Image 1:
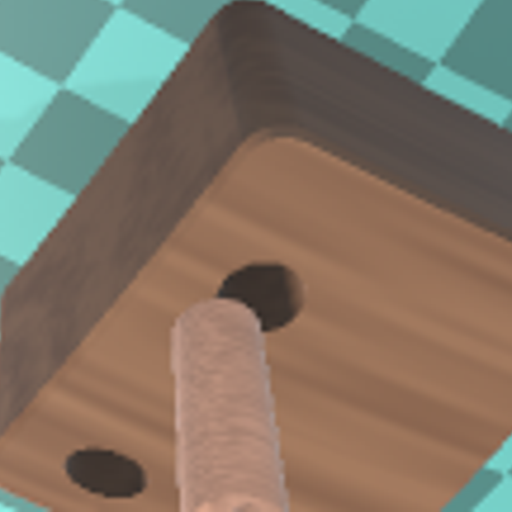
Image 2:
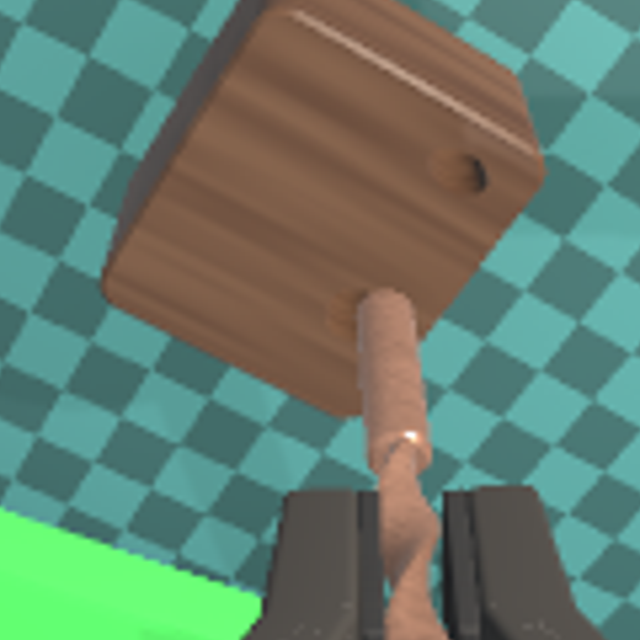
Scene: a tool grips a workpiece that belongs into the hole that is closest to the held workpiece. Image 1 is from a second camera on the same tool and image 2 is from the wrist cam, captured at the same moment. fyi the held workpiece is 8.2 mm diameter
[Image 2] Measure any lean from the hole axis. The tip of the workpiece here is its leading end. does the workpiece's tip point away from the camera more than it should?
no

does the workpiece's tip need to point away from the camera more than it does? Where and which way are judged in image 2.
yes

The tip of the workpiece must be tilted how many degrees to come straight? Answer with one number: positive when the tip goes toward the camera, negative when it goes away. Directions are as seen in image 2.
-3.9°

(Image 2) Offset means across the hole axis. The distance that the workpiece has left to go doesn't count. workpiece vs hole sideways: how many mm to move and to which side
4.4 mm, left

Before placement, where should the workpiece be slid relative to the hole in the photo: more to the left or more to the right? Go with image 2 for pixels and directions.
It should be slid more to the left.

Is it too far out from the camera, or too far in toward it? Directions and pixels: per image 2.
Too far in toward the camera, 1.8 mm.

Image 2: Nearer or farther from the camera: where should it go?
farther

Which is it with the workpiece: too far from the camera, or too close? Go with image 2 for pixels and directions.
Too close to the camera, 1.8 mm.

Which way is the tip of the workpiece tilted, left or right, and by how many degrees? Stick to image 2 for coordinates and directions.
Left, 1.6 degrees

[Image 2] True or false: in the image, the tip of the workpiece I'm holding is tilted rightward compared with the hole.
False

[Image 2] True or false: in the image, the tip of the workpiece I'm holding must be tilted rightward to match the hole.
True
